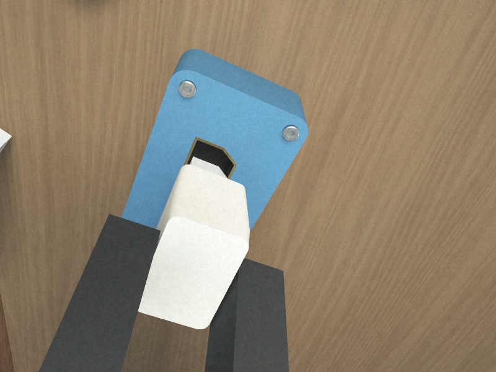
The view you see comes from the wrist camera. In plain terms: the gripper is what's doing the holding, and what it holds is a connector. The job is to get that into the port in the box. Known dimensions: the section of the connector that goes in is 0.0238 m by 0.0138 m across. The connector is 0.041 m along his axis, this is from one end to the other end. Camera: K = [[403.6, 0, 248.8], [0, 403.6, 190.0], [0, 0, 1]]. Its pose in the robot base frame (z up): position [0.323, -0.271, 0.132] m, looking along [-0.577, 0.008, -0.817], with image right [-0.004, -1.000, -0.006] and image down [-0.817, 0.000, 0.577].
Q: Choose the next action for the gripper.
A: Tilt the connector's rear end 11° away from the viewer, pivoting on its tip. Move the connector 1 mm toward the viewer. Then guide it straight in.
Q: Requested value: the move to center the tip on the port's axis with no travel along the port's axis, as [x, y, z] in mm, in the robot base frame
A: [1.0, -0.5, 0.0]
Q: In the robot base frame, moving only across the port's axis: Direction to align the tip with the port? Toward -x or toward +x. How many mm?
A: 1 mm +x
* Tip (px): (200, 197)
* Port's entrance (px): (204, 177)
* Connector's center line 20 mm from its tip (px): (195, 229)
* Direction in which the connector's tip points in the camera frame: [-0.05, -0.42, 0.91]
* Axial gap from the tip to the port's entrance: 10 mm
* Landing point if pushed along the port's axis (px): (203, 179)
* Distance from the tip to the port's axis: 1 mm
